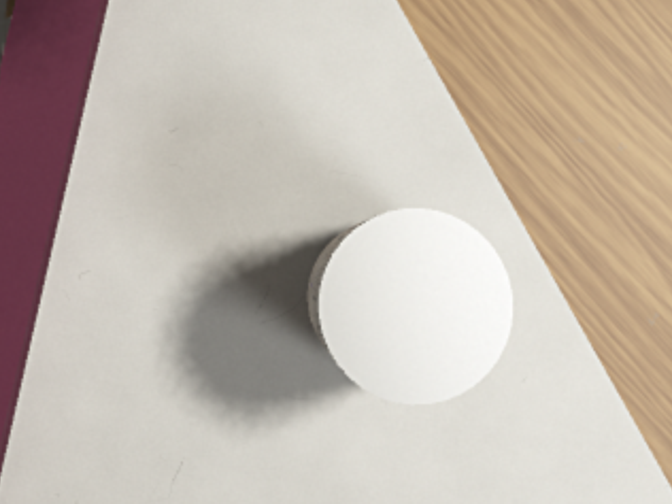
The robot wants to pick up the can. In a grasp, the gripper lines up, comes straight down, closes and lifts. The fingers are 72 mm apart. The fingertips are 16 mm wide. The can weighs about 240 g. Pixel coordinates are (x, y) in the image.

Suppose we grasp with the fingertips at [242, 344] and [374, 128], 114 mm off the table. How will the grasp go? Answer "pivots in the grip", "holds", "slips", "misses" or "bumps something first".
slips
